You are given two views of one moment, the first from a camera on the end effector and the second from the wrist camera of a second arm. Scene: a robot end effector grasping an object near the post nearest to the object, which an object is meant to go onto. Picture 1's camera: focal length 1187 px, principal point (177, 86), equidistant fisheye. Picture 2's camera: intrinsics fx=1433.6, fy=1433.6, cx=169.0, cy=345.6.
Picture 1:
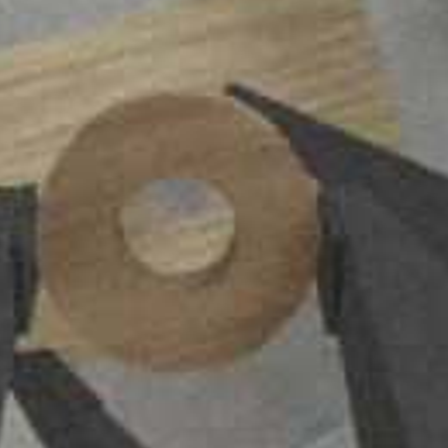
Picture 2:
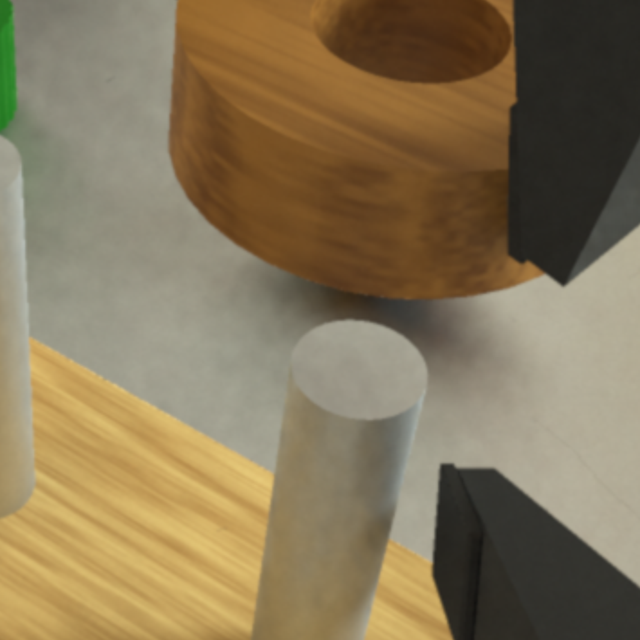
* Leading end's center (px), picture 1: (177, 218)
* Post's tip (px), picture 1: (179, 174)
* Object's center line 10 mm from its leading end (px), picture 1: (177, 233)
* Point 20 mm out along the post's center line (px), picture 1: (179, 197)
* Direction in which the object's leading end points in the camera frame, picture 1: [0.00, -0.08, 1.00]
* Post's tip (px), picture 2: (359, 368)
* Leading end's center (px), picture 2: (386, 152)
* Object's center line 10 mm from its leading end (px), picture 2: (405, 52)
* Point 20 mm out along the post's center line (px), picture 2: (389, 213)
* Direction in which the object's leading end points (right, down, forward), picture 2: [-0.05, 0.71, 0.71]
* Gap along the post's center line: 0.027 m
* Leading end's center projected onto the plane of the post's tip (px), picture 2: (345, 374)
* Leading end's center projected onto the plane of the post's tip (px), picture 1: (178, 184)
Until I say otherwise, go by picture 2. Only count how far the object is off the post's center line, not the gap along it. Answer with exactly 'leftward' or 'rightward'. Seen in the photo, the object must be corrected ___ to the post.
rightward
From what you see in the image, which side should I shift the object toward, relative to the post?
The right
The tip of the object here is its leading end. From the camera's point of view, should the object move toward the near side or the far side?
Toward the far side.
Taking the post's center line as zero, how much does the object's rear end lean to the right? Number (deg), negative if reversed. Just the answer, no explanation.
0
